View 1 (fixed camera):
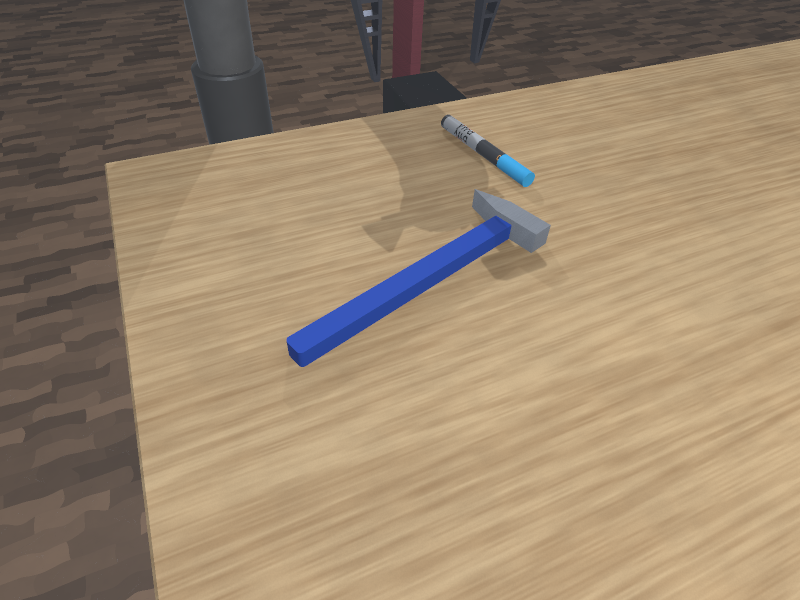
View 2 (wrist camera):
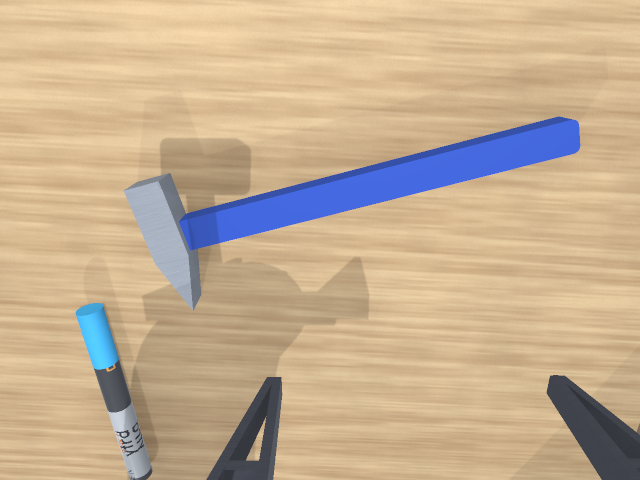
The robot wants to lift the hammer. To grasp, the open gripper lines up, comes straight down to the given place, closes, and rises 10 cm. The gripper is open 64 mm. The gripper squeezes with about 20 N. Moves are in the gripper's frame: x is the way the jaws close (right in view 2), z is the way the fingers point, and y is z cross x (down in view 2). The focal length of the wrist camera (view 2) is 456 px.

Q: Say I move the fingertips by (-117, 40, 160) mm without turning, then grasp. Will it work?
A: Yes

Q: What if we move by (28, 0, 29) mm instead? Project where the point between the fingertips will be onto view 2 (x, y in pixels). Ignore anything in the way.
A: (491, 320)

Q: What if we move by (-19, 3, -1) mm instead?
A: (337, 396)

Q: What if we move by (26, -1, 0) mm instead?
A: (522, 382)
